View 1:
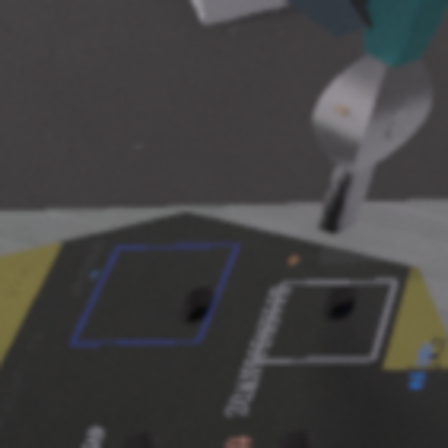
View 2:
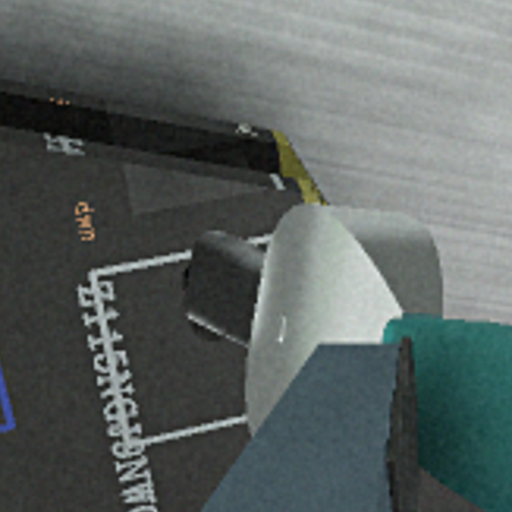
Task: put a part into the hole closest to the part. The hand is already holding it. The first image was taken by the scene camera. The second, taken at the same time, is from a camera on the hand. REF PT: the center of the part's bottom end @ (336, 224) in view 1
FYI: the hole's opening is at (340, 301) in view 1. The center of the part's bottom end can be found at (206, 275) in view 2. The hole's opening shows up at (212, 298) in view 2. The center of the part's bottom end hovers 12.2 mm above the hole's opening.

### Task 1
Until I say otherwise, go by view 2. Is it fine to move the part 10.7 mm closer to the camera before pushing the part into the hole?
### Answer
Not yet. That move goes the wrong way. Swing the part's tail end 23° left and 6° farther from the camera, pivoting on its tip. Turn it 24° counterclockwise, as seen from its tail end. Shift the part 10.7 mm farther from the camera. Then guide it straight in.

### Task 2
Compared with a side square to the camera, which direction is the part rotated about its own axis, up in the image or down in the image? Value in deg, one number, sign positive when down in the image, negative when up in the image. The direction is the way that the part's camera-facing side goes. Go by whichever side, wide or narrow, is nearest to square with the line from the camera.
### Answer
+18
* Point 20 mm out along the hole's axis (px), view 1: (328, 222)
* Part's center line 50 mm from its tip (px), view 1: (403, 17)
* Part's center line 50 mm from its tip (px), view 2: (467, 393)
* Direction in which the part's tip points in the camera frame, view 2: [-0.67, -0.22, 0.71]
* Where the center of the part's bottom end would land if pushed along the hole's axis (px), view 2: (189, 228)
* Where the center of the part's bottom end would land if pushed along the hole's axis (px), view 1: (343, 272)

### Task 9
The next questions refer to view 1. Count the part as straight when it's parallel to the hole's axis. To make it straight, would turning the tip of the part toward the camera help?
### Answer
No

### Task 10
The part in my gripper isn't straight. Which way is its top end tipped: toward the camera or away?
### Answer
Away from the camera.
